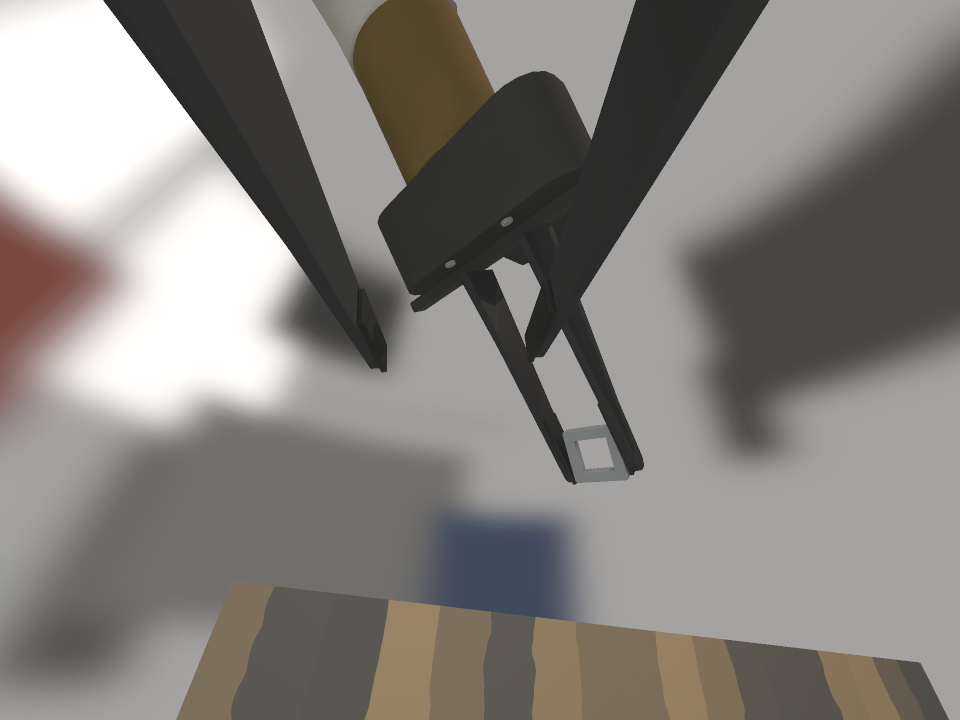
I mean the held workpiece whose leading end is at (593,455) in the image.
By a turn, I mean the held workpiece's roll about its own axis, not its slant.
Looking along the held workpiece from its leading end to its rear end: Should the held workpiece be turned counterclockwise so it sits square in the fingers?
Yes
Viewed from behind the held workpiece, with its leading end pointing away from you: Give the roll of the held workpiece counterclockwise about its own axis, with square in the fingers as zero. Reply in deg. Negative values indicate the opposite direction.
+8
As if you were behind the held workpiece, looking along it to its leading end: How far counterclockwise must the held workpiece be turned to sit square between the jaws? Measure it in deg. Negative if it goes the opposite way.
-8
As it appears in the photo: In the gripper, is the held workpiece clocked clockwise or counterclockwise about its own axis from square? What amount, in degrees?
Clockwise, 8°
